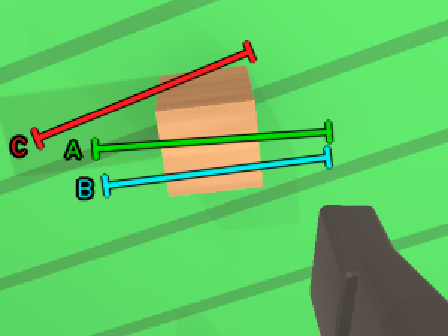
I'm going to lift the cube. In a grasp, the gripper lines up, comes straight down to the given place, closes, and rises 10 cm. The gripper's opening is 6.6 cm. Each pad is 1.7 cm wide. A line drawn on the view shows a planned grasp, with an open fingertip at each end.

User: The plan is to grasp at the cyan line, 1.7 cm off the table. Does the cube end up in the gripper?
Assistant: Yes
